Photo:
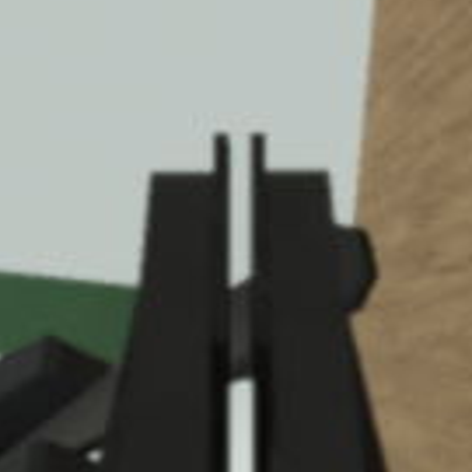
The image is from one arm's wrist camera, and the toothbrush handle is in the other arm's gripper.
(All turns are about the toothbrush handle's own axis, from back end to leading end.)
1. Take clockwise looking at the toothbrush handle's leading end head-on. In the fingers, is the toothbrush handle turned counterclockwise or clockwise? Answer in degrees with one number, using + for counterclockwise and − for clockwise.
15

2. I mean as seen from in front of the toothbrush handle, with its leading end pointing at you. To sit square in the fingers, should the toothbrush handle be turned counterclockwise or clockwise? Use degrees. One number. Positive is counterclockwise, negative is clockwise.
-15

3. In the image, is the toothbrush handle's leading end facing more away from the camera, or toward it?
toward

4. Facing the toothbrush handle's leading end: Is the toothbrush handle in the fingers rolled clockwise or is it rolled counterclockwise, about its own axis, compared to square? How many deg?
counterclockwise, 15 degrees

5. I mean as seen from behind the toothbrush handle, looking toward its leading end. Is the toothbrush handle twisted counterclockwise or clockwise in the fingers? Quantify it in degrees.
clockwise, 15 degrees
